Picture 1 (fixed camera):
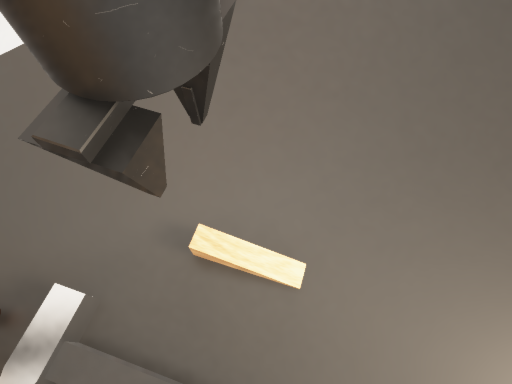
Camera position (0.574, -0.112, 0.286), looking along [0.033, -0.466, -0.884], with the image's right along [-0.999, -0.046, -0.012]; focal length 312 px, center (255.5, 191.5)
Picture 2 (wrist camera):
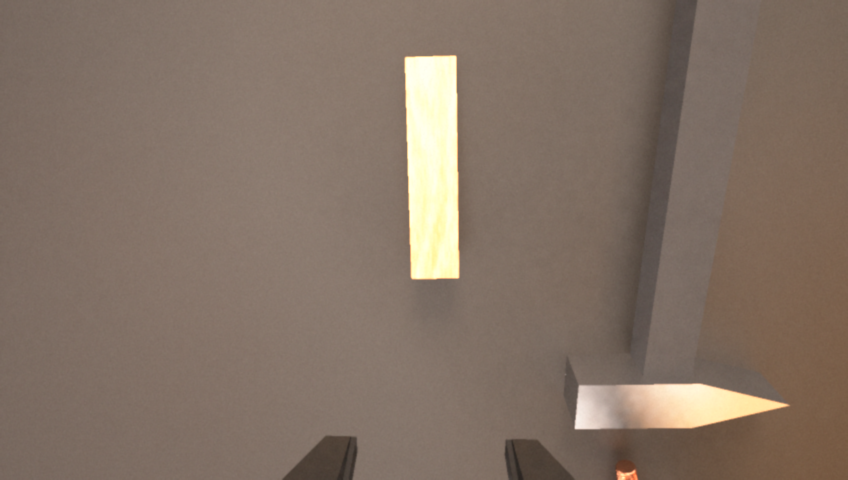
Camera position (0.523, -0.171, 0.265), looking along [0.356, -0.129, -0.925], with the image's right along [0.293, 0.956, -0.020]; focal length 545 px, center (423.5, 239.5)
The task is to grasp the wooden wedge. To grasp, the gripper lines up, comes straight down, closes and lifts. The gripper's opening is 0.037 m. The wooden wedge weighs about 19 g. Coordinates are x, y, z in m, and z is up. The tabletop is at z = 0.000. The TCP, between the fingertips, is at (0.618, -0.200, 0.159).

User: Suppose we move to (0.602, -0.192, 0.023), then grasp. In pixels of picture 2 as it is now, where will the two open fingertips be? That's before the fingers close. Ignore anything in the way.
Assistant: (400, 205) and (479, 206)

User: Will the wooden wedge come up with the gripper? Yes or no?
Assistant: No
